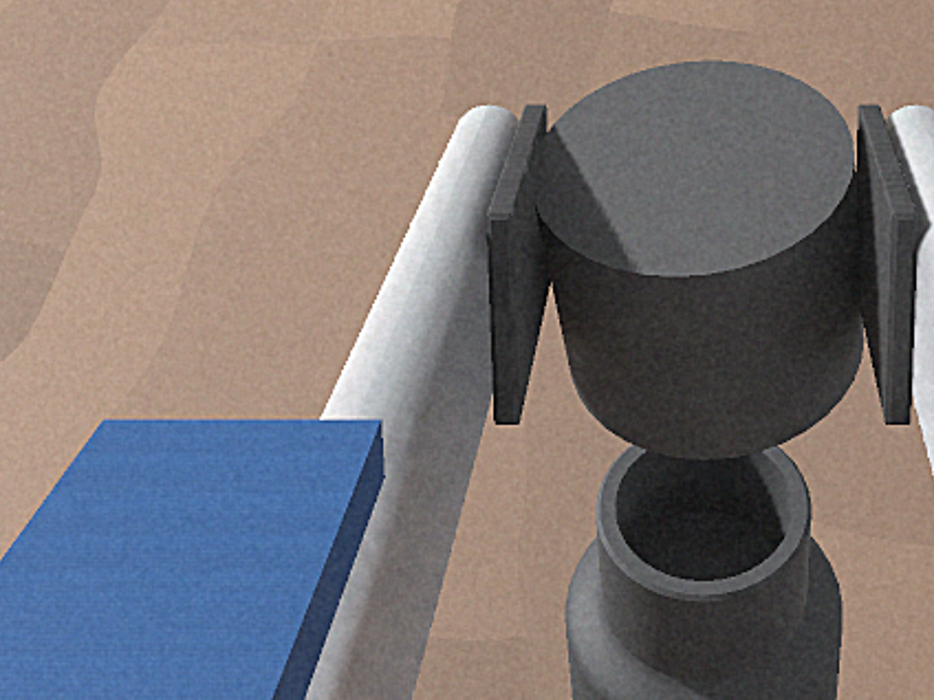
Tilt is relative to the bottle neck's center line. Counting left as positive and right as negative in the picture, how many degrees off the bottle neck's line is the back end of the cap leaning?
5°
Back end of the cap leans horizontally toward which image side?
Left
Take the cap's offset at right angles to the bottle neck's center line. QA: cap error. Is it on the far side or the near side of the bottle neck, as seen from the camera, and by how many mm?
Near side, 7.7 mm
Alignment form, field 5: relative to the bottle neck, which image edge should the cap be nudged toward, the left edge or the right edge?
Left edge
